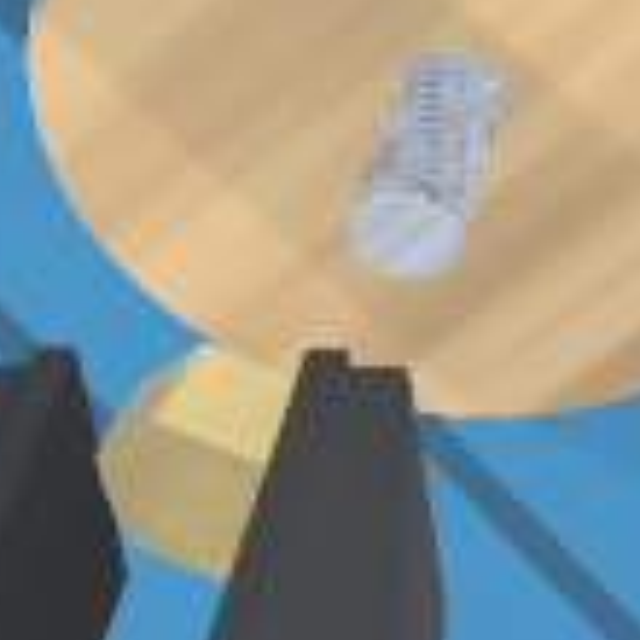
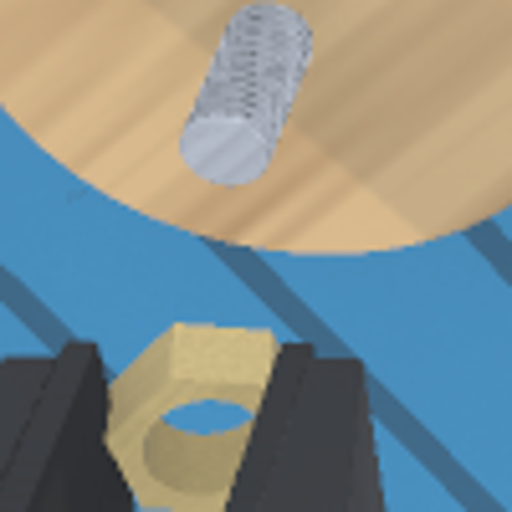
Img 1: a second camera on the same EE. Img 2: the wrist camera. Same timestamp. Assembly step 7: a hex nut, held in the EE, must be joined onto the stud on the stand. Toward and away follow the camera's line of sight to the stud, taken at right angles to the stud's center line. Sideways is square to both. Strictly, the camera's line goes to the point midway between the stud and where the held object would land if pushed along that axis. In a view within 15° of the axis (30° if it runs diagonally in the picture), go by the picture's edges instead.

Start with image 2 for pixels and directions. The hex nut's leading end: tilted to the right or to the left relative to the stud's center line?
left
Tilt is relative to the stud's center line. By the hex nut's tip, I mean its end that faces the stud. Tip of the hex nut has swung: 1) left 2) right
1
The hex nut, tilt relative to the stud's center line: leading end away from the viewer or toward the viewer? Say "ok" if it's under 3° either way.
away
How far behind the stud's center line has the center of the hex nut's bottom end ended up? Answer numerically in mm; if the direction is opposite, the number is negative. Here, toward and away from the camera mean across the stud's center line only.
2
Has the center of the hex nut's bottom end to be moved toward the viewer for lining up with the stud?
yes
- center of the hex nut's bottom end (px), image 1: (251, 423)
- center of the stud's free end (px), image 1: (402, 238)
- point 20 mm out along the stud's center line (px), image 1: (309, 531)
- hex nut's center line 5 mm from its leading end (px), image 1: (199, 504)
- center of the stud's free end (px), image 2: (224, 152)
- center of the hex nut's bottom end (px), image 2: (209, 388)
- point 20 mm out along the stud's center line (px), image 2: (132, 380)
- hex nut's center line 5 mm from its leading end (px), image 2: (206, 446)
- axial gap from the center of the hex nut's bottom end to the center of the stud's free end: 17 mm
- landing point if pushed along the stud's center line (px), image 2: (278, 198)
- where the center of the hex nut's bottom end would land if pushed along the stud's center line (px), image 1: (336, 183)
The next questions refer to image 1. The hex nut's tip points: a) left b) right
b
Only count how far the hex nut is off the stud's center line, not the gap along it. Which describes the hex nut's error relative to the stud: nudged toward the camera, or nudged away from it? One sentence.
It's nudged toward the camera.
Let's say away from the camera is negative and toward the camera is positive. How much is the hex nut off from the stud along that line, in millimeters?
+2 mm
